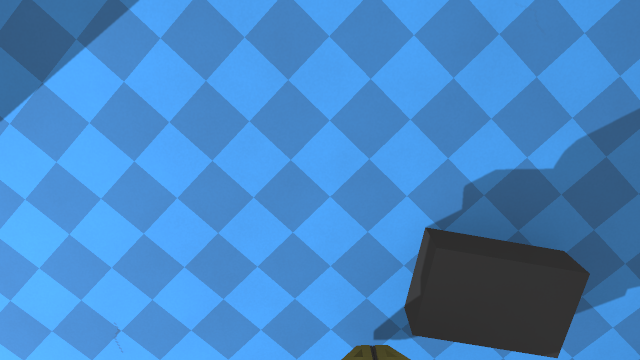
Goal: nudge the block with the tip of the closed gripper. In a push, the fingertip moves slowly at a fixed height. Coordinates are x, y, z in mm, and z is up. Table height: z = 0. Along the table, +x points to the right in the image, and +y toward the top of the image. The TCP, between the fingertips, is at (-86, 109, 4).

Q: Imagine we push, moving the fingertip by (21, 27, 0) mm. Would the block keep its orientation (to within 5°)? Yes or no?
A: No
